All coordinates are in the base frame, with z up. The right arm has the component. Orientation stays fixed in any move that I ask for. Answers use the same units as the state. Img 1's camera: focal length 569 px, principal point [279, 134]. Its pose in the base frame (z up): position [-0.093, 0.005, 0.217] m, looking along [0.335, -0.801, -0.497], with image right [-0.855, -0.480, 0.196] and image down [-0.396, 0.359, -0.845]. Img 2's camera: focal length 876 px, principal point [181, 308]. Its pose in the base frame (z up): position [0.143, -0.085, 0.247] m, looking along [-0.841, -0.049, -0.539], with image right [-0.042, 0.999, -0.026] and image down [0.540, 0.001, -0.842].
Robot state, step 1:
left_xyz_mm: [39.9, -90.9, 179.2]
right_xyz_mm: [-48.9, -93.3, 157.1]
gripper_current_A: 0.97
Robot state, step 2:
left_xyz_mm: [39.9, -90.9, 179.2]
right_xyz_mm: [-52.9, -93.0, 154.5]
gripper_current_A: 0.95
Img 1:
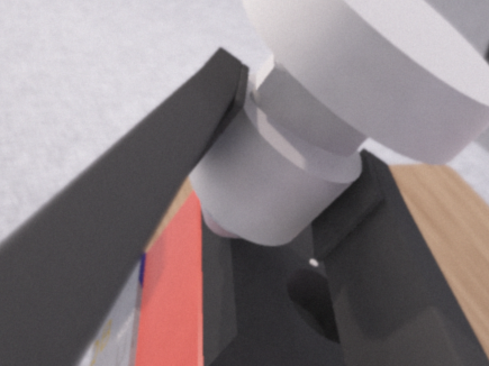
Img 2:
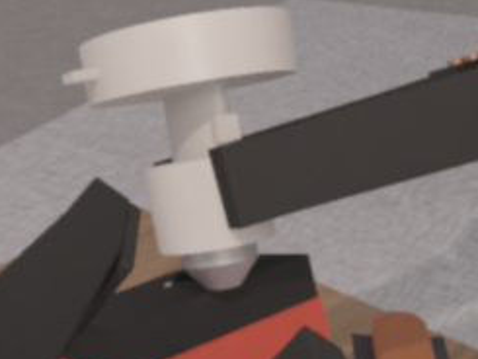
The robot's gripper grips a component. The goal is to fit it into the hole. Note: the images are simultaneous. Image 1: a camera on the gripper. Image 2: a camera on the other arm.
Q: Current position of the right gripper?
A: [-52.9, -93.0, 154.5]
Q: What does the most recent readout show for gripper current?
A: 0.95 A
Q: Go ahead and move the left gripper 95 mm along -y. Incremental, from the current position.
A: [0.0, -95.0, 0.0]
